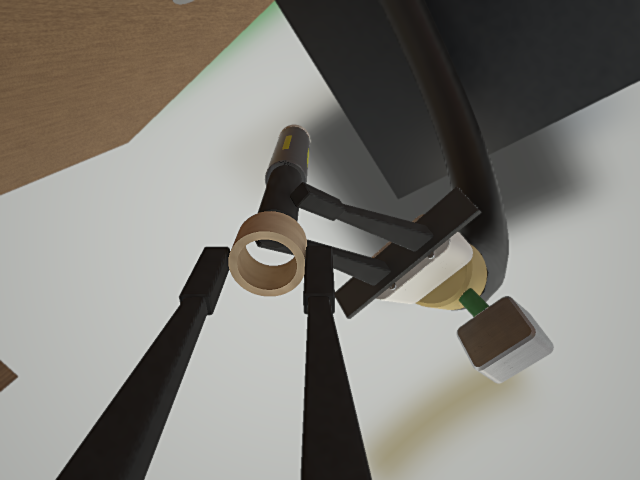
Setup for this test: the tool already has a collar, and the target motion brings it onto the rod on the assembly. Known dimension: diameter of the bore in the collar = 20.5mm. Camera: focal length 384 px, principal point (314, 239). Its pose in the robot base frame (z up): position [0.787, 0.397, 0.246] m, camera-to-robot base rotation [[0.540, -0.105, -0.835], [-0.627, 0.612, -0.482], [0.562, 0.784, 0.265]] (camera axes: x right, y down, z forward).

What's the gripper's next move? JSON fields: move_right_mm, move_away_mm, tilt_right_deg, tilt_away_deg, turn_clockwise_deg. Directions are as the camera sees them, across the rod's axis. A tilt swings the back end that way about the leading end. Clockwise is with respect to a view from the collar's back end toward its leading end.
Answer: {"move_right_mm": 0.0, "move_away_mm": 0.0, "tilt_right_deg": 0, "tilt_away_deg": 0, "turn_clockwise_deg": 0}

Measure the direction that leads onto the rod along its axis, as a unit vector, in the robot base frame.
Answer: [-0.67, -0.73, -0.14]

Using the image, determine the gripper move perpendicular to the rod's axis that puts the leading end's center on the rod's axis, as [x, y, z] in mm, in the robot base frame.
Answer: [0.0, 0.0, 0.0]

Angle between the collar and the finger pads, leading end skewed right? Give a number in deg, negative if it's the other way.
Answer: 0

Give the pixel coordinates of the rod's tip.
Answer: (275, 229)

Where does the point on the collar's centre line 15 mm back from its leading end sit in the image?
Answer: (267, 264)

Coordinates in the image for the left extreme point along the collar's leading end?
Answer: (237, 235)

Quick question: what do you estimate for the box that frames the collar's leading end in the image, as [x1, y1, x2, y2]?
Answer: [237, 211, 306, 271]

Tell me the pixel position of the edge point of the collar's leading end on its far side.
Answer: (265, 271)

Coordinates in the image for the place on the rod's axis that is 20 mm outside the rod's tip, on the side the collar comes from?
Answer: (269, 254)

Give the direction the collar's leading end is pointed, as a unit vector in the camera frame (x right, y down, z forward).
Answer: [0.01, -0.48, 0.88]

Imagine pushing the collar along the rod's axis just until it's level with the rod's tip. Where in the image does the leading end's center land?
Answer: (275, 229)
